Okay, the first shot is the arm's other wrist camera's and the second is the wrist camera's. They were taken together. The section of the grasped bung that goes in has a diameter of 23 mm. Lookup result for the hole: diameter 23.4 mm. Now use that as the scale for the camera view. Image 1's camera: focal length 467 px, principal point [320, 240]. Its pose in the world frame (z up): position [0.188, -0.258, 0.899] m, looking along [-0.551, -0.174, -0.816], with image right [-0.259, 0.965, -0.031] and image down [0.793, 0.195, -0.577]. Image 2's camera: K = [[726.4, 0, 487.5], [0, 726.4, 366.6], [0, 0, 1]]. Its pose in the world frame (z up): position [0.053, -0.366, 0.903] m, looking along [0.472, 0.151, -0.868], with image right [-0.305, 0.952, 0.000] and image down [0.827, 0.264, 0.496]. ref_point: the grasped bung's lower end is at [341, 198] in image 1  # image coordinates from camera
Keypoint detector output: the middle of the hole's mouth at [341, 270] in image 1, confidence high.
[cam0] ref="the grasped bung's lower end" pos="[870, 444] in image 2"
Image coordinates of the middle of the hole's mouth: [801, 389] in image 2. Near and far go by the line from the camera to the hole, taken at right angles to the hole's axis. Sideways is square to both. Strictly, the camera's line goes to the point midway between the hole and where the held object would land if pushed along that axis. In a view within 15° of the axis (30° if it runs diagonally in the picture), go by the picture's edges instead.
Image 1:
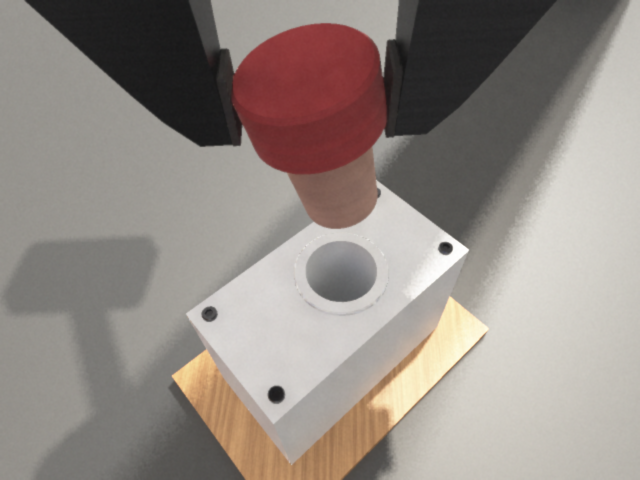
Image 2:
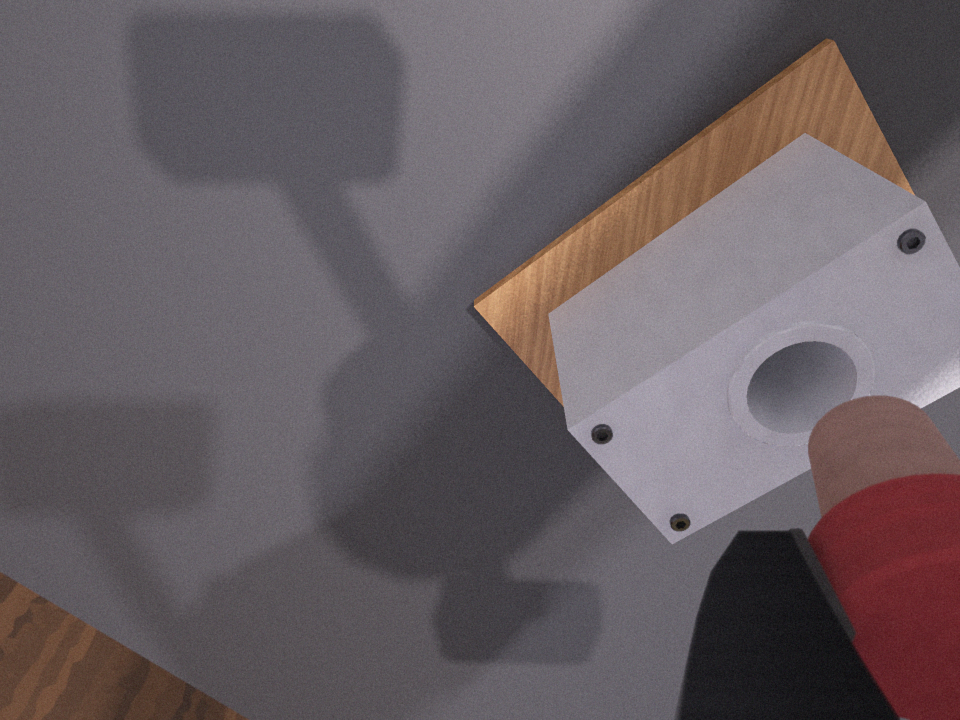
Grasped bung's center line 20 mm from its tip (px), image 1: [326, 149]
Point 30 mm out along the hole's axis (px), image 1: [341, 212]
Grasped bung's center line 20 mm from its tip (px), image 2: [903, 520]
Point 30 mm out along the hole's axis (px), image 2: [863, 476]
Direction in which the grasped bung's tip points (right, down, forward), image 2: [0.19, -0.49, 0.85]
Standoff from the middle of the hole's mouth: 28.7 mm
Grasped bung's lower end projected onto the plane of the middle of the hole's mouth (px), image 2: [808, 365]
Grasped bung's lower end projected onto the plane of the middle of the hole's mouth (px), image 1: [340, 254]
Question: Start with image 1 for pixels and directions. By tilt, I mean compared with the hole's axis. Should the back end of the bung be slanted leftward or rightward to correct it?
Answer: It should be slanted rightward.
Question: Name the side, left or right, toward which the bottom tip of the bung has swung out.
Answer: right
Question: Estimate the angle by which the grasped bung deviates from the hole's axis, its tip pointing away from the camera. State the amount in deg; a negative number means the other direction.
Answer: 1
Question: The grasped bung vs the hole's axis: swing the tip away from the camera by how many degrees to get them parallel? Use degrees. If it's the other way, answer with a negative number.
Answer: -1
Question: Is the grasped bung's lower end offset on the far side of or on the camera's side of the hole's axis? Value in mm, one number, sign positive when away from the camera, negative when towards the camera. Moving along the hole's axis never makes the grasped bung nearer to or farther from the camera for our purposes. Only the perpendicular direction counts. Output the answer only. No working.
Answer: 6.0
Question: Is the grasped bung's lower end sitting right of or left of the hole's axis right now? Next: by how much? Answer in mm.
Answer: 0.3 mm left
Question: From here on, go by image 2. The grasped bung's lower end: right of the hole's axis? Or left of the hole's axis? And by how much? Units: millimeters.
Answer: 4.1 mm right
